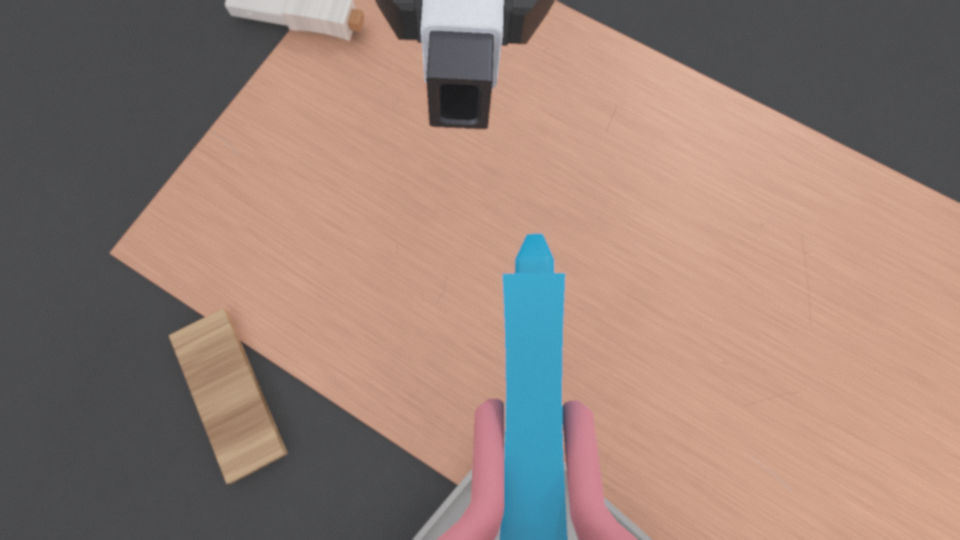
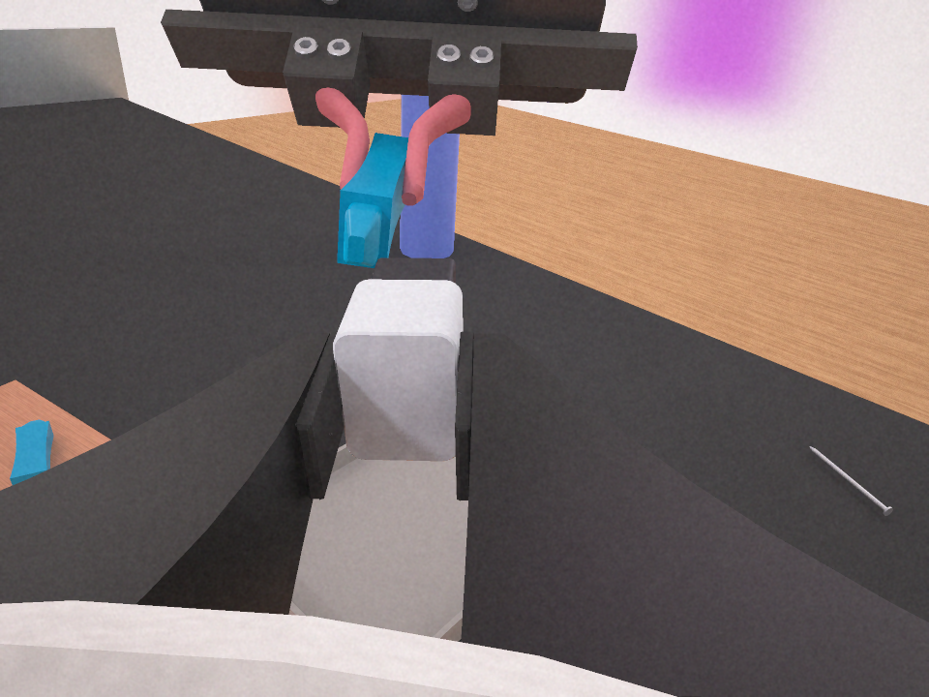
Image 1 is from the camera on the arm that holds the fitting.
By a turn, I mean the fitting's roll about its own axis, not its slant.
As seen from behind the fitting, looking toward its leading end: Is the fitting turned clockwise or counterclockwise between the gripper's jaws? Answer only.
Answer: Counterclockwise
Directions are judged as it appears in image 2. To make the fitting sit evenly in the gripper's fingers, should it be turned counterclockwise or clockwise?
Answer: Counterclockwise
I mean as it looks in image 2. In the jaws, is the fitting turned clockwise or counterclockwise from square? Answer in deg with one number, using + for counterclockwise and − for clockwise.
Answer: -6
